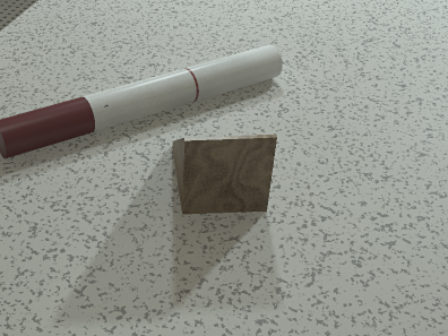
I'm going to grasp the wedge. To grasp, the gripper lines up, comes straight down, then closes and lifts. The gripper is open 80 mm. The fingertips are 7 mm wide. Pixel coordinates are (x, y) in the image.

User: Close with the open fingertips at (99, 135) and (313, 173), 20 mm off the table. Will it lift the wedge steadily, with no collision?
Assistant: Yes
